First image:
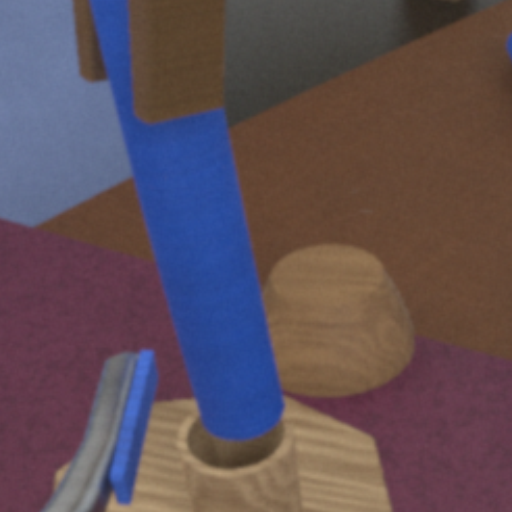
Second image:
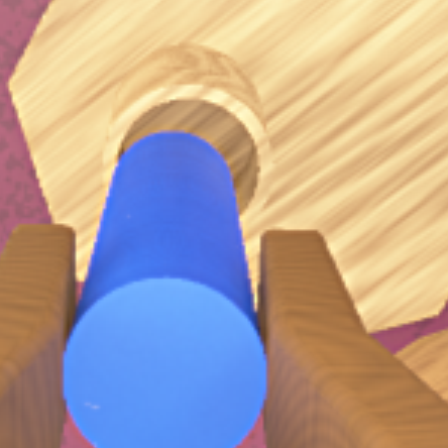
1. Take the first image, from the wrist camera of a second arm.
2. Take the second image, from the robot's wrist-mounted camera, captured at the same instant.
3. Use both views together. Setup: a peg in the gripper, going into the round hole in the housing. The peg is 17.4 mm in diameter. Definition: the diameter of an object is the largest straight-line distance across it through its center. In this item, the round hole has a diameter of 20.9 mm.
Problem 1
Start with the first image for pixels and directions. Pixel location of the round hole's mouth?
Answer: (235, 434)
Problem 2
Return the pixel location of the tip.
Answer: (242, 410)
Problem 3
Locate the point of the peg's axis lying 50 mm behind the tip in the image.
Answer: (191, 202)
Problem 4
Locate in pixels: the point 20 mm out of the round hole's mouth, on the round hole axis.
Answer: (223, 359)
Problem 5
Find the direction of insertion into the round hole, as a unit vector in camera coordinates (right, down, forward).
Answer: [0.04, 0.85, 0.52]
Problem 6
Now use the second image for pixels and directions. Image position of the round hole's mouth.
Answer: (187, 169)
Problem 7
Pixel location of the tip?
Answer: (171, 192)
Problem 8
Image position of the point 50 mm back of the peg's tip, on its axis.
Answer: (168, 270)
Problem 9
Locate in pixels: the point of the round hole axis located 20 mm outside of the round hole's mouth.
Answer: (188, 206)
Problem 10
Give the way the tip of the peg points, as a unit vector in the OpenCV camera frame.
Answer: [0.01, -0.25, 0.97]
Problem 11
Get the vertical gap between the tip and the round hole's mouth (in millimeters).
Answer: 7.6 mm
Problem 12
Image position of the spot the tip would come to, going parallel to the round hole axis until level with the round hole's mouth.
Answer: (172, 178)
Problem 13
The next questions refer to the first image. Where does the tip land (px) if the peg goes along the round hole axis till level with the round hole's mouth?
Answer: (246, 437)
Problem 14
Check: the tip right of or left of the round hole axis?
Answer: right
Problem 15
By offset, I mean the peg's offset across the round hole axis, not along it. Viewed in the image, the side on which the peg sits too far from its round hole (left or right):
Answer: Right
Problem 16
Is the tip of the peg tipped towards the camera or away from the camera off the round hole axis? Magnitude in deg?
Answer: away, 2°
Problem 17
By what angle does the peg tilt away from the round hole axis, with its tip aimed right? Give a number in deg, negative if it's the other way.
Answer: 5
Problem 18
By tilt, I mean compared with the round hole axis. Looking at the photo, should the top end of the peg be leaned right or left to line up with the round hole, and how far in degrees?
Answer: Right, 5°
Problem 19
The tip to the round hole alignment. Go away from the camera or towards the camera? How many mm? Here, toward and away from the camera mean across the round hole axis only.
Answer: away, 1.4 mm
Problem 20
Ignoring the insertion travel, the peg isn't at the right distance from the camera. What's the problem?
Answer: It's too close to the camera.
